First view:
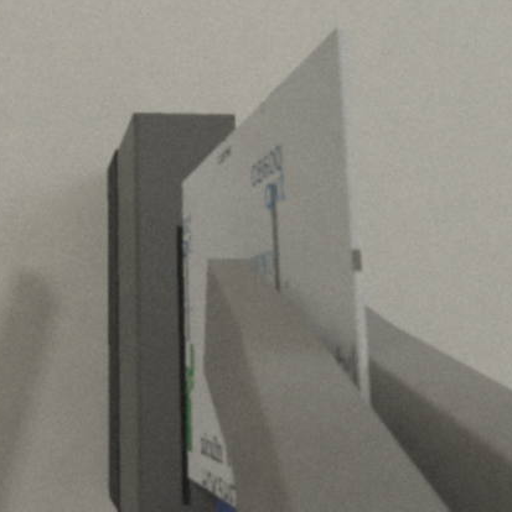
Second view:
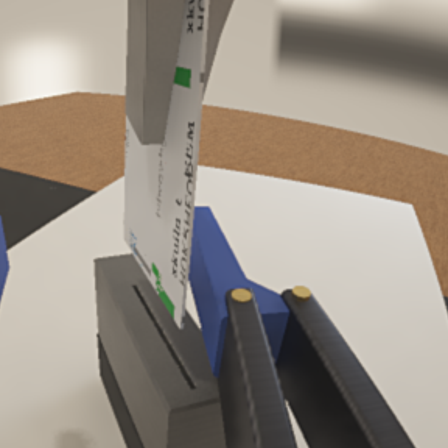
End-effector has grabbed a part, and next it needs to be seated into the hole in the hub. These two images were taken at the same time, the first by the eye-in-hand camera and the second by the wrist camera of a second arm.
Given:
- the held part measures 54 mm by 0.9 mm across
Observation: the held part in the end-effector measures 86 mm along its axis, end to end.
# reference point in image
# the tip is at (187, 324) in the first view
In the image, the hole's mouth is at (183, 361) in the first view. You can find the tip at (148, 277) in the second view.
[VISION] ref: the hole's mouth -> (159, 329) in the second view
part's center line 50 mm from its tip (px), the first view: (259, 310)
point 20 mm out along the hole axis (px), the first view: (201, 360)
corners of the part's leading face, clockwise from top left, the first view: (182, 189), (186, 189), (193, 468), (188, 468)
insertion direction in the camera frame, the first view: [-0.02, 0.25, 0.97]
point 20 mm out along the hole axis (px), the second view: (161, 271)
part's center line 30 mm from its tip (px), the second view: (152, 180)
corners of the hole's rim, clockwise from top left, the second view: (132, 286), (136, 285), (195, 385), (190, 386)
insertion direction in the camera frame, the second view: [-0.02, 0.87, 0.49]
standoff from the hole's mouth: 14.8 mm
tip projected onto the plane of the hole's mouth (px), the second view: (148, 317)
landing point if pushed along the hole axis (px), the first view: (175, 327)
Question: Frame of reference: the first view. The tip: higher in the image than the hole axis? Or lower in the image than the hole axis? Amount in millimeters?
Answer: higher, 6.7 mm
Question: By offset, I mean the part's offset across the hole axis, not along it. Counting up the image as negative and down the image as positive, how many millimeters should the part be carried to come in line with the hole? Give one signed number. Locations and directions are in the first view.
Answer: +6.7 mm
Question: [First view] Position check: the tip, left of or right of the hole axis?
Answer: left
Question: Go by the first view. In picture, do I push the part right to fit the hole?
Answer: Yes
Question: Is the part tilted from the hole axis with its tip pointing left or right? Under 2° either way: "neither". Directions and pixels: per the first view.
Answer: neither
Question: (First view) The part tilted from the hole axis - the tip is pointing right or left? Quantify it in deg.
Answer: left, 1.3°
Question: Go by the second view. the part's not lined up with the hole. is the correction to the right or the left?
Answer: to the right
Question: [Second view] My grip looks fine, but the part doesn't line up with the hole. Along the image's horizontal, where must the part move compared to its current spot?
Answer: To the right of it.
